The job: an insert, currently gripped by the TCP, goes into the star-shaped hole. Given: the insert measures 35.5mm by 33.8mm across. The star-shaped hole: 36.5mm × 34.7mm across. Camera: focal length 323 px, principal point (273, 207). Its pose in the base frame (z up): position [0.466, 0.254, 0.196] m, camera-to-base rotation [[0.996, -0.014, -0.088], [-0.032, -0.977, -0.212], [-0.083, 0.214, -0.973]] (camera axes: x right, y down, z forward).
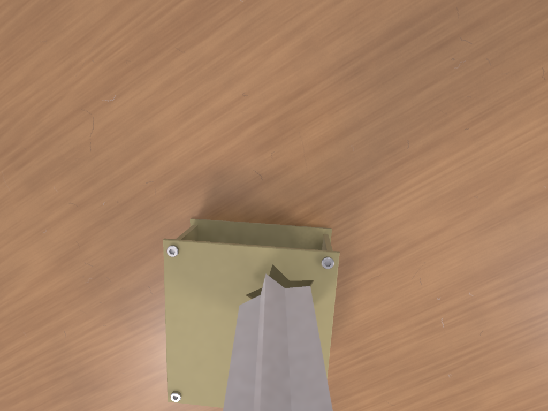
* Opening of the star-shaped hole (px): (282, 298)
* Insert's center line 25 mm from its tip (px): (278, 342)
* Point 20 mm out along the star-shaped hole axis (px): (279, 319)
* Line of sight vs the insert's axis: 38°
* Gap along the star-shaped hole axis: 10 mm
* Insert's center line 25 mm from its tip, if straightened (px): (273, 334)
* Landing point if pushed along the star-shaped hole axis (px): (279, 294)
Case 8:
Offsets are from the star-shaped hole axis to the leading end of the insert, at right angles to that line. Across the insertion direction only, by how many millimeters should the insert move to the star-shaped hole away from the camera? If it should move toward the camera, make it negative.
+2 mm
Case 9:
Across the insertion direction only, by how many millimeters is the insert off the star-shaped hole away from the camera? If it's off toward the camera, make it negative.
-2 mm
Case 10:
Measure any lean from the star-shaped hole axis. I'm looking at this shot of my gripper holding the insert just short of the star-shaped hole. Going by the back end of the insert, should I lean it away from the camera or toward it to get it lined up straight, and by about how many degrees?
Toward the camera, 8°
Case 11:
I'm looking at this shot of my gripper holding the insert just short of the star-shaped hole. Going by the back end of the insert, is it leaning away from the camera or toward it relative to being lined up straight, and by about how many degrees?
Away from the camera, 8°
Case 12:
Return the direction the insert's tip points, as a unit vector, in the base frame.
[-0.08, 0.15, -0.99]
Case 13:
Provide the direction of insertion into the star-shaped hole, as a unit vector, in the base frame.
[0.00, 0.00, -1.00]
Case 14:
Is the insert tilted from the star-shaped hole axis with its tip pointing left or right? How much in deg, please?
6° left
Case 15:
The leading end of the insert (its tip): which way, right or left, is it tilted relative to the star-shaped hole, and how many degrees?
Left, 6°
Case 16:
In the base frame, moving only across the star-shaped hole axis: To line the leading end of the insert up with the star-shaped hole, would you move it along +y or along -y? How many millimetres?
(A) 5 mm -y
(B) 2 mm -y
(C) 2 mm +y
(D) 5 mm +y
B
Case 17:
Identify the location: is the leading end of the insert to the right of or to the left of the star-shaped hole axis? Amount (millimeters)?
2 mm left
